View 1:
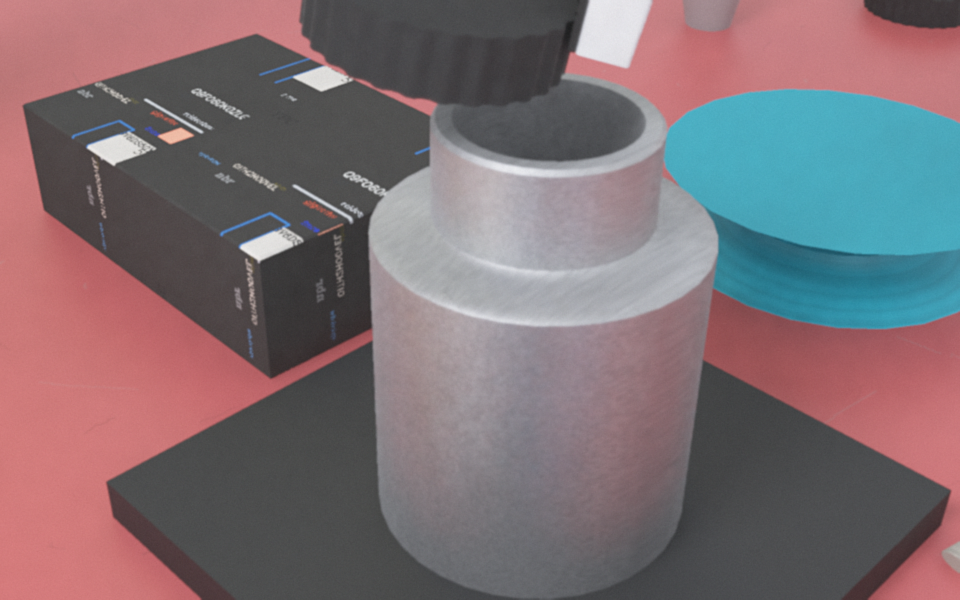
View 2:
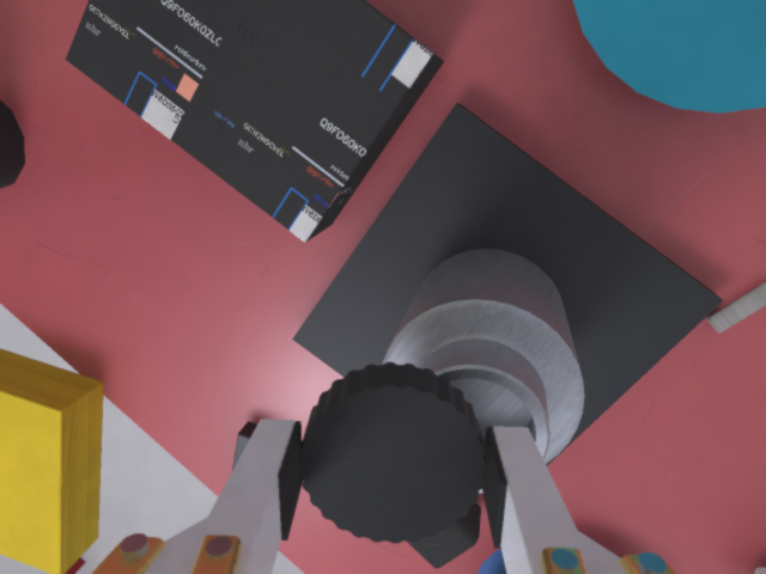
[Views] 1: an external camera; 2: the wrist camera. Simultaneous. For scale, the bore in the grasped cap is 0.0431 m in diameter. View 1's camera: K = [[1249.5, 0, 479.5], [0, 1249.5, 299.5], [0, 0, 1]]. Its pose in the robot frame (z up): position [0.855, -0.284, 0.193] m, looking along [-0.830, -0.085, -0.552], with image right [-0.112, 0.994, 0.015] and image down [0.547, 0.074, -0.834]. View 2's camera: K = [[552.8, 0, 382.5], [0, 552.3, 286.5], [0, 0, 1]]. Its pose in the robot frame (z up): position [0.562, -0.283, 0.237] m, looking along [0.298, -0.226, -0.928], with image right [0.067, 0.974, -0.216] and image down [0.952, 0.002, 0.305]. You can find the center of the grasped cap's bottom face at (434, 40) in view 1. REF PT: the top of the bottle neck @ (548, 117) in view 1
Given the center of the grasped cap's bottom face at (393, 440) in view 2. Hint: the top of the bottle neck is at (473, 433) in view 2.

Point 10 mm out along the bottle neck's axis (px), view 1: (551, 64)
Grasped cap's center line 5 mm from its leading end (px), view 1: (439, 14)
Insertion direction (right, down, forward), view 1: [-0.02, 0.83, 0.55]
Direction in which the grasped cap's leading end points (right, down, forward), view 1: [-0.19, 0.79, 0.58]
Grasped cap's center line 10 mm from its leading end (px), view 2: (392, 463)
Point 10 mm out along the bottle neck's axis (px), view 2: (471, 453)
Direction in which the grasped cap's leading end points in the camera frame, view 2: [0.03, -0.32, 0.95]
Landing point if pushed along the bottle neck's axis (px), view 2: (400, 417)
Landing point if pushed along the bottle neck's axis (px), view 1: (434, 101)
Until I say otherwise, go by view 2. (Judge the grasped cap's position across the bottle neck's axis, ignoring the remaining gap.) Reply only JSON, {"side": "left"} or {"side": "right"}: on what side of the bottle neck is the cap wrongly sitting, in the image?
{"side": "left"}
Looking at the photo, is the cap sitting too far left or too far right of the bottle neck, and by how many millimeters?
Too far left, 21 mm
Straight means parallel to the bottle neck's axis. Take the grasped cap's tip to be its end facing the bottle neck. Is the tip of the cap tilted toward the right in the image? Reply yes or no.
no
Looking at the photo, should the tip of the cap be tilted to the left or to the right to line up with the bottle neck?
To the right.
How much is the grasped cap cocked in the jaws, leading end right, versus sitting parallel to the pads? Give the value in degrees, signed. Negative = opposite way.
0
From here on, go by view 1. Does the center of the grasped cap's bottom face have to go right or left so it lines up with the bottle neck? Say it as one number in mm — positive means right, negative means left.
+21
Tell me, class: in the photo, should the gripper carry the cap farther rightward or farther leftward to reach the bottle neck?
It should carry it farther rightward.
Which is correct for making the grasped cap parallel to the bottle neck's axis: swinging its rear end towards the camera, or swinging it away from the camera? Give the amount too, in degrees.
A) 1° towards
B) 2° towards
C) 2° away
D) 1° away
C
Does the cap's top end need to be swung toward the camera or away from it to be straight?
The top end needs to be swung away from the camera.
